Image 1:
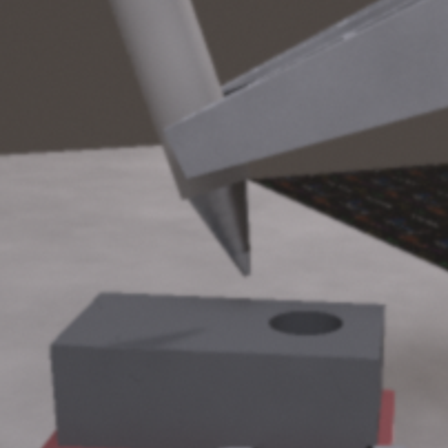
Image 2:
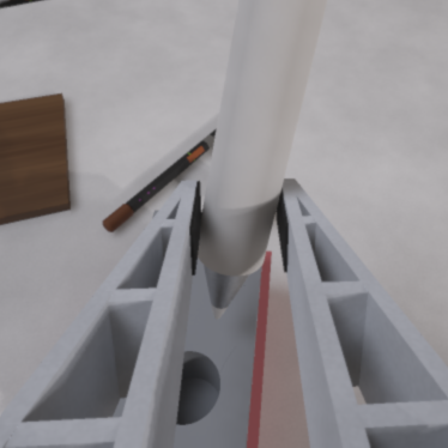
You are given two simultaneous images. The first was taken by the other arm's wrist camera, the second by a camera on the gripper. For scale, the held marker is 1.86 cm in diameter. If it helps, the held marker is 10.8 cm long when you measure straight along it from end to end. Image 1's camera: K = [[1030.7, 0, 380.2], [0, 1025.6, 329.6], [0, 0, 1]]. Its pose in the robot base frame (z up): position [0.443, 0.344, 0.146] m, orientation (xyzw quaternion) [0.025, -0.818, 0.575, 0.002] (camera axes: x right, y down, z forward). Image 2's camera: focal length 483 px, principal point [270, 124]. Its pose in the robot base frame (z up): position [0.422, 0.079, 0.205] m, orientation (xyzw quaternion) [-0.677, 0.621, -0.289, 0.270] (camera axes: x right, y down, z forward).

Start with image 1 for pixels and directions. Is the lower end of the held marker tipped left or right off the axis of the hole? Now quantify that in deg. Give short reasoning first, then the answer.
Lower end at [247, 275]
50 mm back along its center line: [180, 87]
If it were straight, that would be at [245, 78]
The difference has a component of 67.0 px left
At about 4.12 px/mm, that's 67.0 / 4.12 = 16.3 mm
Its back end leans asin(16.3 / 50) = 19° that way, so its lower end points right
Final answer: right, 19°

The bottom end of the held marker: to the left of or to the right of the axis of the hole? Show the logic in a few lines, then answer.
Lower end at [247, 275], hole at [305, 322]
Gap along the axis ≈ 10.0 mm
Pushed straight in, it lands at [248, 311]
Its miss has a component of 57.8 px left
Scale that way ≈ 3.89 px/mm
Offset = 57.8 / 3.89 = 14.9 mm
Final answer: left

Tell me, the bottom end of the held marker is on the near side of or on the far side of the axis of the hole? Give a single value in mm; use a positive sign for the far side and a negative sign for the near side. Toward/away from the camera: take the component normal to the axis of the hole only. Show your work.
Image 1: lower end at [247, 275], hole at [305, 322]
Image 2: lower end at [216, 316], hole at [186, 386]
Let g be the gap along the axis, d the offset away from image 1's camera, and s the offset to the right in image 1
s ≈ -14.9 mm
In image 1 it looks 12.1 mm out along the axis: 0.94 g + 0.33 d + 0.01 s = 12.1
In image 2 it looks 11.9 mm across the axis (right is positive): 0.97 d - 0.24 s = 11.9
Solving: g = 10.0 mm, d = 8.6 mm
Final answer: +8.6

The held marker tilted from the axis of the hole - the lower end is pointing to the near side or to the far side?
near side
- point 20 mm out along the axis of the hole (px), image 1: [306, 247]
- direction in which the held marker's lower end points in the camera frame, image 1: [0.31, 0.93, 0.19]
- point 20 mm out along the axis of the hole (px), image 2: [181, 358]
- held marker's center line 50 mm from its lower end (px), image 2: [248, 166]
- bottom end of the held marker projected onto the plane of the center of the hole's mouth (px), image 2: [217, 331]

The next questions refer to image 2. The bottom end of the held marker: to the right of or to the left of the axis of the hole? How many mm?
right, 10.5 mm

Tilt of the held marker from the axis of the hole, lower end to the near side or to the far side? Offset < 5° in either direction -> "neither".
near side

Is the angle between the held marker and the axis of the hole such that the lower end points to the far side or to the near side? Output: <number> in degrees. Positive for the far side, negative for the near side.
-18
